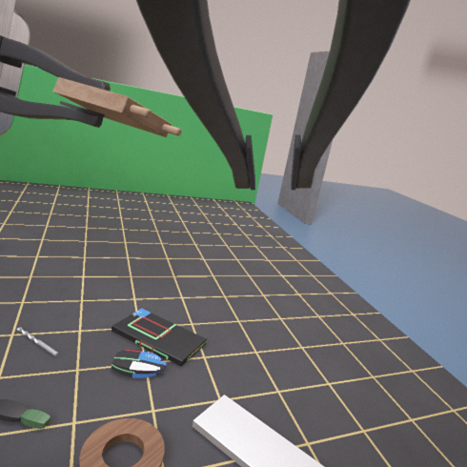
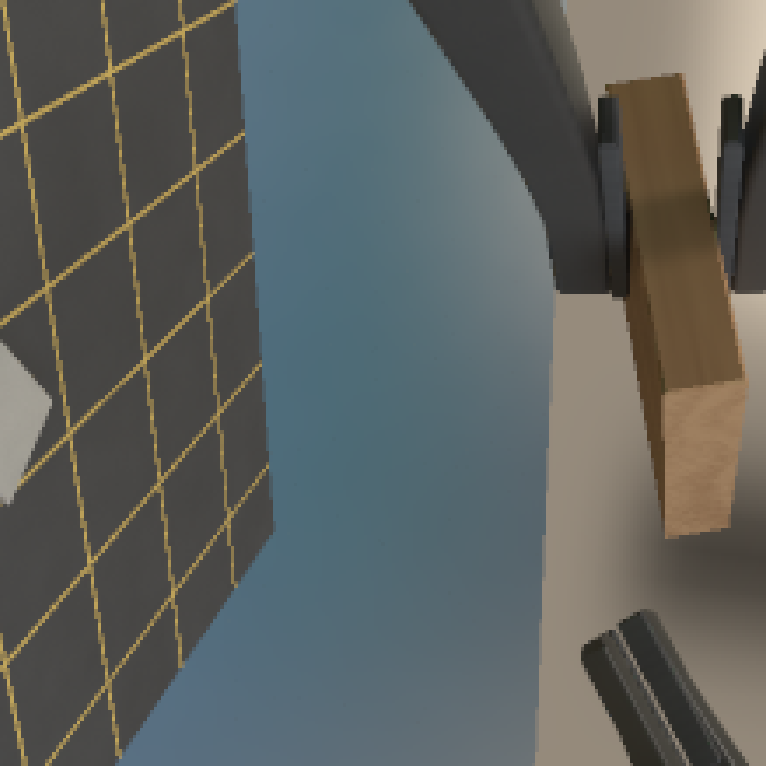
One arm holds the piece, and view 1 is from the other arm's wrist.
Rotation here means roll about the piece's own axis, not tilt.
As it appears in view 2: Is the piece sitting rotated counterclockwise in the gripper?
Yes
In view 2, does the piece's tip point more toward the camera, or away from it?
Away
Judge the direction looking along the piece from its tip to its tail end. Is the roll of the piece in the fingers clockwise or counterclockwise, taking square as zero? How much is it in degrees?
Clockwise, 10°
